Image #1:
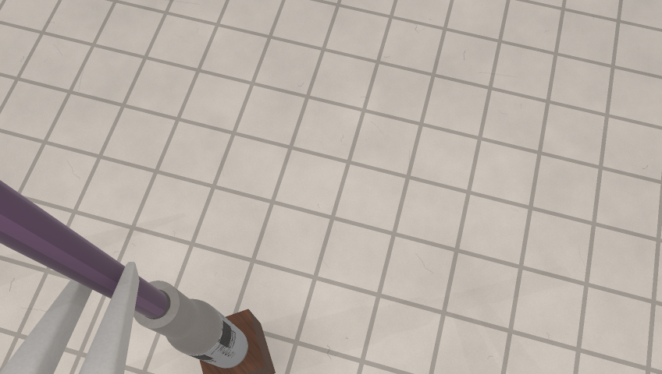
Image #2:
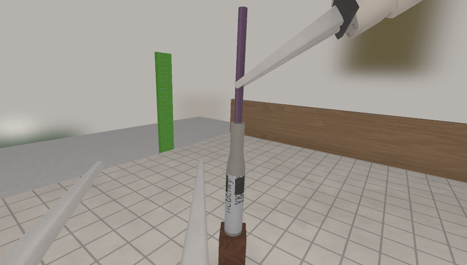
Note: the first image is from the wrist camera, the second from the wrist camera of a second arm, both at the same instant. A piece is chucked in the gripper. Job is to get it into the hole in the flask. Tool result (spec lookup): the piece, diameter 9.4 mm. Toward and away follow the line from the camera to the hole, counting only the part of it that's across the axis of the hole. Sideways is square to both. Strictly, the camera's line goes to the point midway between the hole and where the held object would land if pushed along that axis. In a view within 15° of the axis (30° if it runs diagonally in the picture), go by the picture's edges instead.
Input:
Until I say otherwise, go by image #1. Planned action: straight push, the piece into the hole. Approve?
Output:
Yes. It's lined up and straight, so push it straight in.
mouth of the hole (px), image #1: (155,304)
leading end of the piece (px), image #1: (153,303)
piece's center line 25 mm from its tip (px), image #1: (129,289)
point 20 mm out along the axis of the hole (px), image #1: (136,293)
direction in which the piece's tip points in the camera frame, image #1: [0.00, 0.36, 0.93]
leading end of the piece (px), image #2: (237,121)
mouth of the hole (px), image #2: (237,122)
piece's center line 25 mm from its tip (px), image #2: (238,99)
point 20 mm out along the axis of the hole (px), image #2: (238,105)
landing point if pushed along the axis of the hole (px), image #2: (237,122)
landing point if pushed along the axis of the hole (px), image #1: (154,304)
